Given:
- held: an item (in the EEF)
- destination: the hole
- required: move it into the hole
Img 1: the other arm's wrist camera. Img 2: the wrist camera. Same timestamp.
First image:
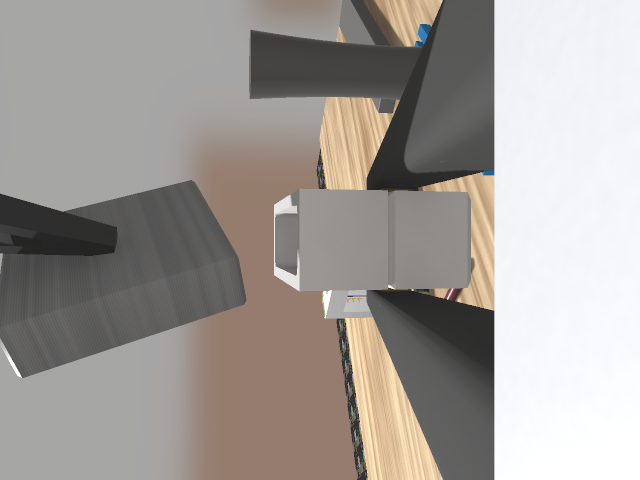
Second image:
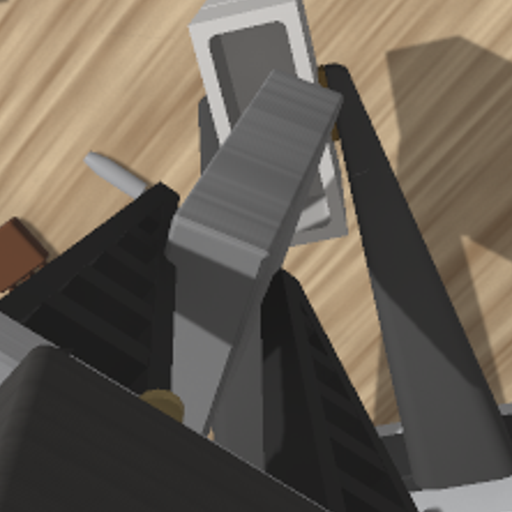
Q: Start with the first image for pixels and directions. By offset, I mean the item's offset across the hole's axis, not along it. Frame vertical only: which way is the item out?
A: Toward the top
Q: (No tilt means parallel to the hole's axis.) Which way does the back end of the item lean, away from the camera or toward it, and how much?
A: Toward the camera, 8 degrees.
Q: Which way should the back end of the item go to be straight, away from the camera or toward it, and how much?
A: Away from the camera, 8 degrees.
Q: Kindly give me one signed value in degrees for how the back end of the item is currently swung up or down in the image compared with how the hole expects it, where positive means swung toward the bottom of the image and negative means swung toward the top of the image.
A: +16°
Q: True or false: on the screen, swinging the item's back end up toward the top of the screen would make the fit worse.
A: False
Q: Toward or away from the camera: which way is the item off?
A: Toward the camera
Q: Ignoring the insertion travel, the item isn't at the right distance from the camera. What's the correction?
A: Move it farther from the camera.
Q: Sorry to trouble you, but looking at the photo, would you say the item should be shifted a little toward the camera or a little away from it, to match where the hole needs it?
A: away
